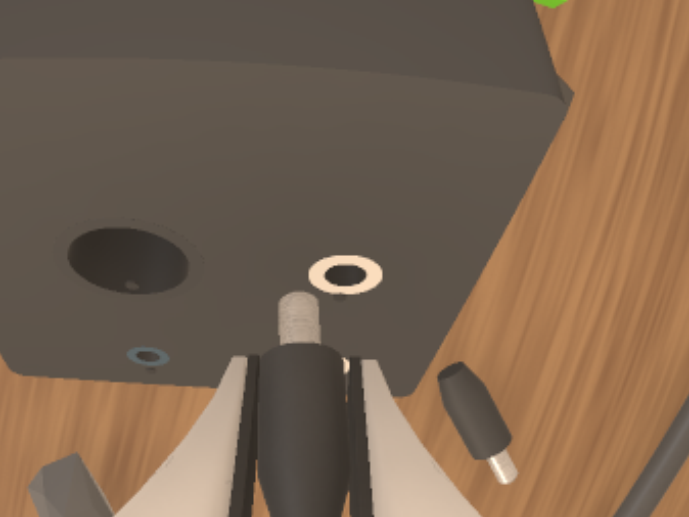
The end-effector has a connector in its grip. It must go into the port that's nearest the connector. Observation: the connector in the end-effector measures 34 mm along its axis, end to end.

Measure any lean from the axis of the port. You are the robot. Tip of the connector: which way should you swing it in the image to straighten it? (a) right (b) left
a
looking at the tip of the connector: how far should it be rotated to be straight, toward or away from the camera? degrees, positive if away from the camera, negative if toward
-7°
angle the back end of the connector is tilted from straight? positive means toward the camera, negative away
+7°
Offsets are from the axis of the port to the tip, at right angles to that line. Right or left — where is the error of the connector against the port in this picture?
Left
